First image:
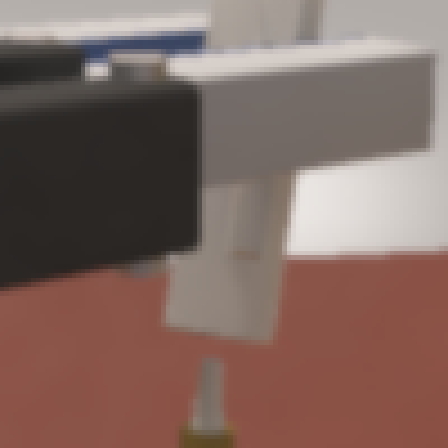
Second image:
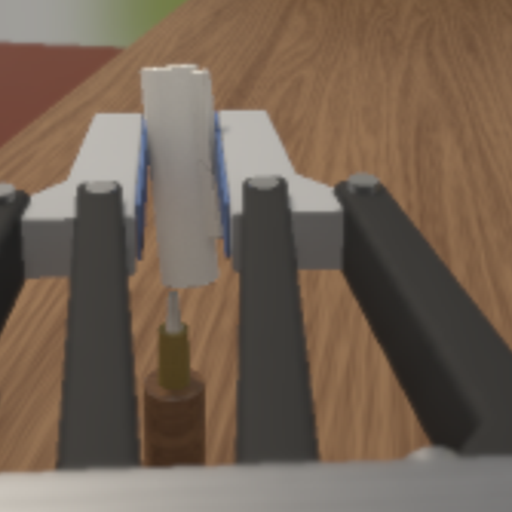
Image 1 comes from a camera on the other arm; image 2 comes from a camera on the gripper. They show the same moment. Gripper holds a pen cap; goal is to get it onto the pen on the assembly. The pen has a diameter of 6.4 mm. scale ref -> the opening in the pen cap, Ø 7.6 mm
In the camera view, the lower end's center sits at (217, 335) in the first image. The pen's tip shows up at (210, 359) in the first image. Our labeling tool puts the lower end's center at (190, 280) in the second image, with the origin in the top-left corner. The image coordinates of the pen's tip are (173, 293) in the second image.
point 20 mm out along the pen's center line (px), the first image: (219, 160)
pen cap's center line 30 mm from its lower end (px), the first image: (264, 27)
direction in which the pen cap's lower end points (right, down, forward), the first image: [-0.16, 0.97, 0.16]
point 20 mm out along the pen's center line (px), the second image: (172, 193)
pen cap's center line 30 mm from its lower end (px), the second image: (174, 119)
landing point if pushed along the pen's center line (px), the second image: (190, 297)
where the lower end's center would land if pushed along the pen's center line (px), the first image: (216, 369)
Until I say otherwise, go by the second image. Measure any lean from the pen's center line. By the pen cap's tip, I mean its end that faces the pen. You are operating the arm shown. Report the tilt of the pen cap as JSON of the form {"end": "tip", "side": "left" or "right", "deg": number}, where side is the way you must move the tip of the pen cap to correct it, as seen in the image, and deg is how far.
{"end": "tip", "side": "left", "deg": 5}
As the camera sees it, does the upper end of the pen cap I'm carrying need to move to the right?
Yes
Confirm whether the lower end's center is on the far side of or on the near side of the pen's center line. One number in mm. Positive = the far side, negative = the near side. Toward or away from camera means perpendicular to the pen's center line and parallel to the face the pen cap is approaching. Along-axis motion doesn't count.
-1.8
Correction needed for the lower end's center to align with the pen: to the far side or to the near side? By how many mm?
far side, 1.8 mm
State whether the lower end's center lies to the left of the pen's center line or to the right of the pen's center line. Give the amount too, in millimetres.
right, 3.2 mm
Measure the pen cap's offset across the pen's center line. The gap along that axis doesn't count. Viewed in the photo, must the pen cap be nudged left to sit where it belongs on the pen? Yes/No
Yes
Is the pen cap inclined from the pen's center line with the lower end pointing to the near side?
yes
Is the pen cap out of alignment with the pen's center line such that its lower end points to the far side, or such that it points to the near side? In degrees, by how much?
near side, 12°
